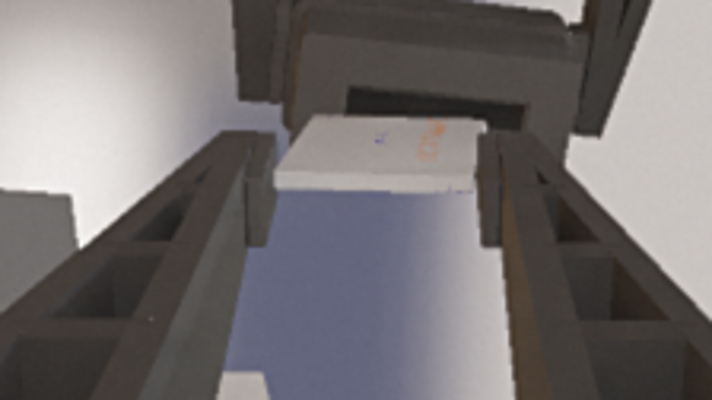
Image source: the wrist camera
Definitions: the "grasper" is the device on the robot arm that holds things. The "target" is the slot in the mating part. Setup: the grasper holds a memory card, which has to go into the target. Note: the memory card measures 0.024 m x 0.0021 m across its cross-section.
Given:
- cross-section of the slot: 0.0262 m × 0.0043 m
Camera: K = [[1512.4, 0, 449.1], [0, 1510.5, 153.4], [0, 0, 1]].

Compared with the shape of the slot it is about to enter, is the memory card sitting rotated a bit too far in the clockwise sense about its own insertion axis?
No

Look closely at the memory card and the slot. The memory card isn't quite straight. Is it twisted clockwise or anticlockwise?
anticlockwise

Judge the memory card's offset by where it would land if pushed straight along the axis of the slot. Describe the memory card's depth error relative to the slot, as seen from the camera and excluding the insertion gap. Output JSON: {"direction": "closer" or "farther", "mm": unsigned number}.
{"direction": "closer", "mm": 2.2}

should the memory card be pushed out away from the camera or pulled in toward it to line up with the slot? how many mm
pushed out away from the camera, 2.2 mm

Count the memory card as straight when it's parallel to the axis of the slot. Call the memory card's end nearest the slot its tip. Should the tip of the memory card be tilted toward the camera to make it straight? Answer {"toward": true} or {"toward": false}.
{"toward": true}

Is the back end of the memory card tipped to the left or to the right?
left

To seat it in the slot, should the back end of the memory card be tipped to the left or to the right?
right

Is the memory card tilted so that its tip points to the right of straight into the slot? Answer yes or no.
yes

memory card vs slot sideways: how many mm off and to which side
5.6 mm, left
